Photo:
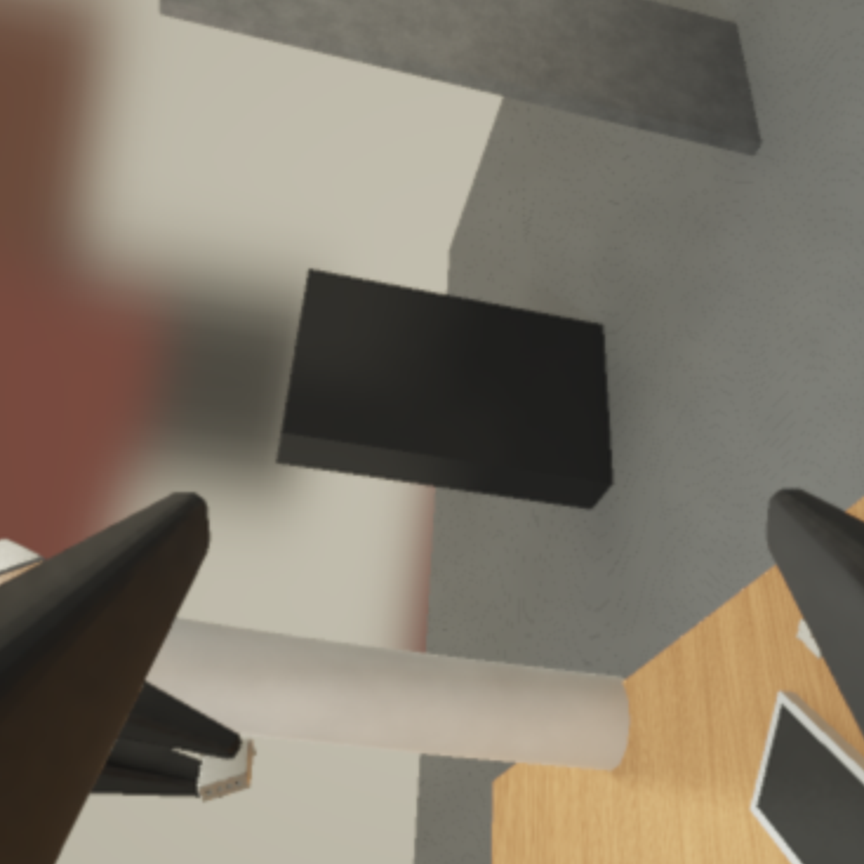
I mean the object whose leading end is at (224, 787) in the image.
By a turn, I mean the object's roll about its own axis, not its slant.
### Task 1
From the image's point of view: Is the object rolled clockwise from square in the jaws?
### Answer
no
